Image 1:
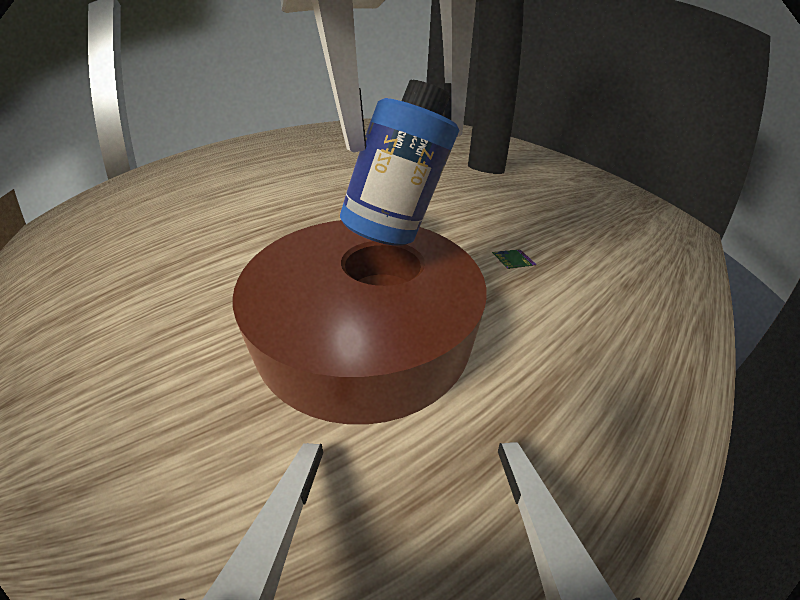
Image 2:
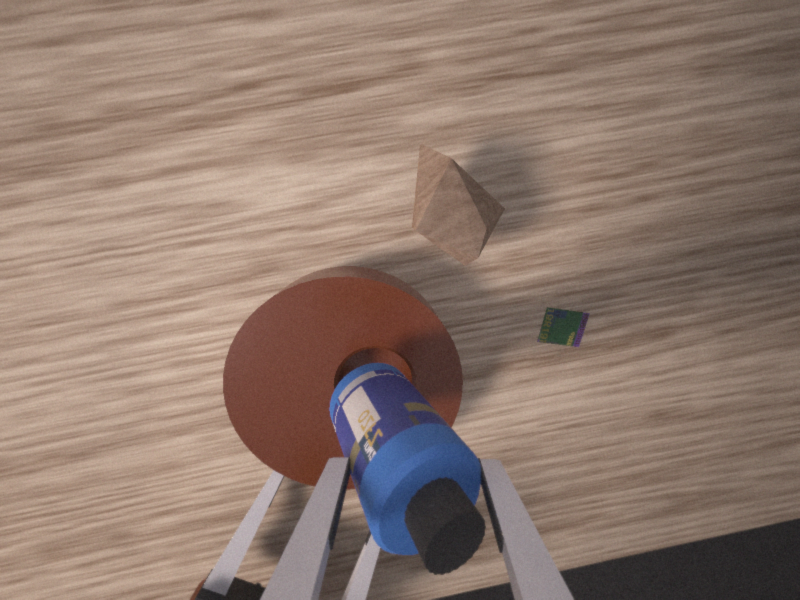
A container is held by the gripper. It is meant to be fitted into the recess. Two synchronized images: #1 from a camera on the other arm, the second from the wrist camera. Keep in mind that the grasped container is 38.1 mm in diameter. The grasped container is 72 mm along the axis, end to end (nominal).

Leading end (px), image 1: (376, 229)
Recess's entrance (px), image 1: (383, 260)
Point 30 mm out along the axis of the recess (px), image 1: (384, 206)
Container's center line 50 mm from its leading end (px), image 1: (412, 131)
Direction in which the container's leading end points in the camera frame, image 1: [-0.34, 0.80, 0.50]
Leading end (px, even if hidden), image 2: (369, 398)
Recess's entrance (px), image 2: (375, 384)
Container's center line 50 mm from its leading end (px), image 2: (417, 479)
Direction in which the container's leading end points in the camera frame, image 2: [-0.40, -0.24, 0.88]
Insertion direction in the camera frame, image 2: [-0.08, -0.25, 0.97]
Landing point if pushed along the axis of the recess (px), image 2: (370, 380)
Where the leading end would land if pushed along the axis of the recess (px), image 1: (376, 259)
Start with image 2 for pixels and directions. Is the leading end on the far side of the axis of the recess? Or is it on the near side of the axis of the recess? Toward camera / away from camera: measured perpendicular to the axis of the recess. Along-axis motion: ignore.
Near side
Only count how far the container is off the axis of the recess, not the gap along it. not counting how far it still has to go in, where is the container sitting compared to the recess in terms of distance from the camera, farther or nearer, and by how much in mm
nearer, 2.4 mm
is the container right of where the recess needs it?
no
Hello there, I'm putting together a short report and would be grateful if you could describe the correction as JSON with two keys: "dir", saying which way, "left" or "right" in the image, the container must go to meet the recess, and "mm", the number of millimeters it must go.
{"dir": "right", "mm": 2.8}
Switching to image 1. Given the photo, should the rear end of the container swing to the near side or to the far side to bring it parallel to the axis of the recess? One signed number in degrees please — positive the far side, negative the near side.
-7
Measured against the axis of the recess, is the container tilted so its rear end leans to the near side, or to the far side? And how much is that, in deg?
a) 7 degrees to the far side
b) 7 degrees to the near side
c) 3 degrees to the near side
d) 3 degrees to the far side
a
